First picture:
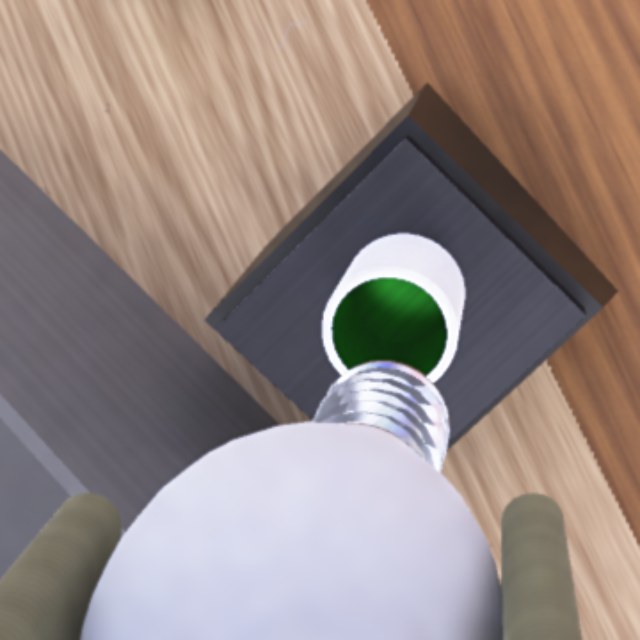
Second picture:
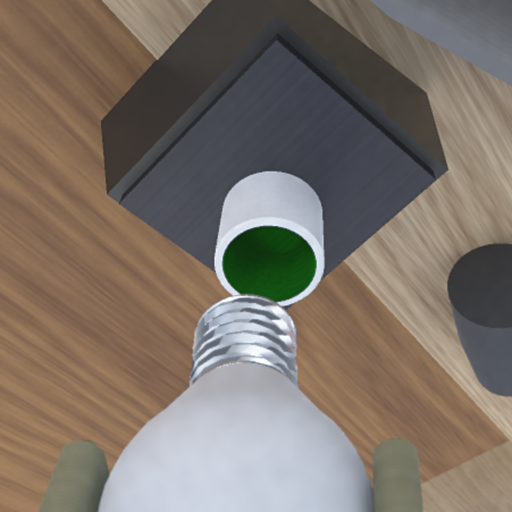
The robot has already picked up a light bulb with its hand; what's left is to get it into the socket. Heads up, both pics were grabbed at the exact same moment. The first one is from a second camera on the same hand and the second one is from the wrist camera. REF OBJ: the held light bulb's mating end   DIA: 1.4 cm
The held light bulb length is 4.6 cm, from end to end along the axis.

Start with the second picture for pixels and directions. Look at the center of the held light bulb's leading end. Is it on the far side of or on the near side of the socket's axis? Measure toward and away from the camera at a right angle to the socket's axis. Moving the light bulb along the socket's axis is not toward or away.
near side
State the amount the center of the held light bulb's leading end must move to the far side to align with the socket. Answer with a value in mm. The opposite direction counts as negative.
1.6
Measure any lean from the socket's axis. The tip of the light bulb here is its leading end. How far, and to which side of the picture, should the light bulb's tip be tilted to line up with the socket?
2.2° to the right
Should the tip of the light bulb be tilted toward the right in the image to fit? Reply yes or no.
yes
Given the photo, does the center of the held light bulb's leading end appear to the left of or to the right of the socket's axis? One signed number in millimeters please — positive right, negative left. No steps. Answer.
-2.7
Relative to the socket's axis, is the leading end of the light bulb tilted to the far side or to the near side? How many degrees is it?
0.4° to the far side
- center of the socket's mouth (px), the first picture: (389, 333)
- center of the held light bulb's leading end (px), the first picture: (386, 418)
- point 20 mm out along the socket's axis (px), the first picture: (360, 409)
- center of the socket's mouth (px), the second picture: (269, 265)
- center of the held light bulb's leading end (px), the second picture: (245, 331)
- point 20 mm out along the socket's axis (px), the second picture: (264, 350)
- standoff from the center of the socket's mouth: 18.2 mm
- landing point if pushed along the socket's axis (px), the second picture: (253, 255)
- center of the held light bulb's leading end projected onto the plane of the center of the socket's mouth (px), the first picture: (408, 347)
